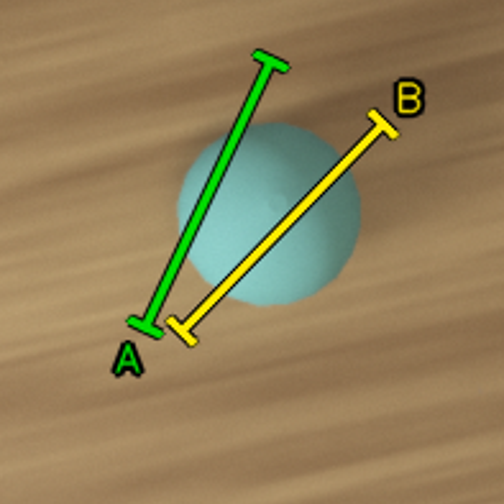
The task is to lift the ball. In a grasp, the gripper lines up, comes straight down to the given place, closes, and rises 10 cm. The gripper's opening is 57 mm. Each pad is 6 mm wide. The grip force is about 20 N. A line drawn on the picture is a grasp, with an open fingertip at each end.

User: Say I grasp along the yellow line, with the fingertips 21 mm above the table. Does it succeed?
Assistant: Yes
